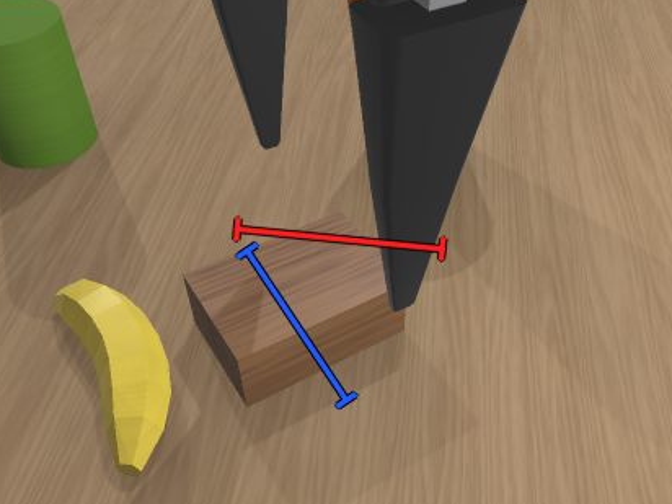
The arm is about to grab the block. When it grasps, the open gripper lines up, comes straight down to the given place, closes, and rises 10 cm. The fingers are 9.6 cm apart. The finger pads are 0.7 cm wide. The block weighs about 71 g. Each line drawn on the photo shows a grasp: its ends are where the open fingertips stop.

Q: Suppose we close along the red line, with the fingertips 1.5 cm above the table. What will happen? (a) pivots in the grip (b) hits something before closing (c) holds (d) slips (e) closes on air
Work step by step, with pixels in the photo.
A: Open fingertips: (237, 229) and (442, 249)
Way in: clear.
The fingers overlap it by 1.5 cm from their tips.
They meet a corner or a slope.
That's too steep for friction to hold.
Answer: d
